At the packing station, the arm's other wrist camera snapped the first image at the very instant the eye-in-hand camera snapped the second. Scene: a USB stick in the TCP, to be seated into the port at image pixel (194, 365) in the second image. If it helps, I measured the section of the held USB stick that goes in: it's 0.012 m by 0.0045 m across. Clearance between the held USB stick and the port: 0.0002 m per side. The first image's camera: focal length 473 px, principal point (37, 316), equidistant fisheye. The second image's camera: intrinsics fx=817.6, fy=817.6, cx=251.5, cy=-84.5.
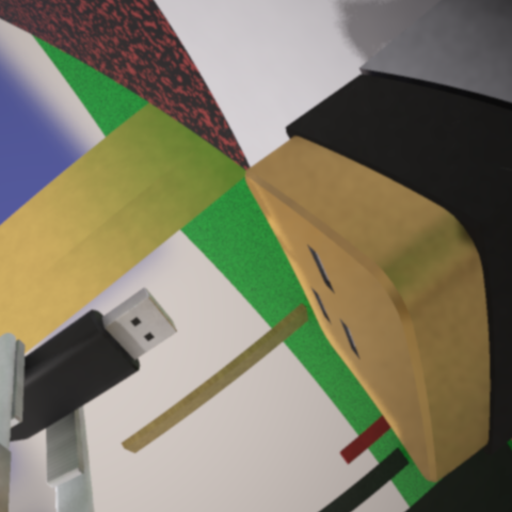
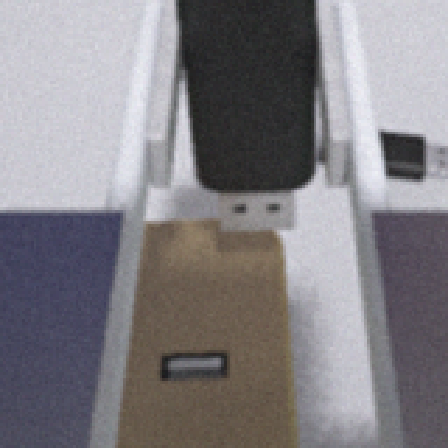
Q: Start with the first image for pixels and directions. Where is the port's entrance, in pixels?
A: (321, 269)

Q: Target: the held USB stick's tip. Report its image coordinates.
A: (161, 309)

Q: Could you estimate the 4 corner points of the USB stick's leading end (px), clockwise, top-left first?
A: (144, 286), (173, 320), (178, 332), (148, 296)

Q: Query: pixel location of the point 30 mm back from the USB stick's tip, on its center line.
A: (56, 379)

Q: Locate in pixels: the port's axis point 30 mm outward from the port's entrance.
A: (212, 343)

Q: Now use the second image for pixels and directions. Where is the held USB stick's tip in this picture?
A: (258, 219)

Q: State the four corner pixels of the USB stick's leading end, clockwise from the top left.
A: (221, 208), (294, 207), (295, 230), (220, 232)

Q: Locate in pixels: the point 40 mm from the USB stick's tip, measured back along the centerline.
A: (248, 32)

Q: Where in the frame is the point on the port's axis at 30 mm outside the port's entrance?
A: (184, 265)

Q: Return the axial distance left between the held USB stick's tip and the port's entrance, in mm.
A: 35.1 mm

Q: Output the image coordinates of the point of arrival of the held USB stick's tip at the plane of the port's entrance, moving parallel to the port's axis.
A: (260, 340)

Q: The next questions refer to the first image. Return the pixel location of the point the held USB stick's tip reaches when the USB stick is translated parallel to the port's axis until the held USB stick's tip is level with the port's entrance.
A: (292, 219)

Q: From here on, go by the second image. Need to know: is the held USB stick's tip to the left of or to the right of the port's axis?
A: Right

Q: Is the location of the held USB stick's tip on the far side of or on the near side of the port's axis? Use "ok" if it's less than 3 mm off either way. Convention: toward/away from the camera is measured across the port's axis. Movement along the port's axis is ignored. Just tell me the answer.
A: Far side

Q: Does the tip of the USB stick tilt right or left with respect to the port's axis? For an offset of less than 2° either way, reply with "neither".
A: neither

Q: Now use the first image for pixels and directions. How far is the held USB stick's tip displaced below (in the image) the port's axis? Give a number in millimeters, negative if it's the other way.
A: -12.5
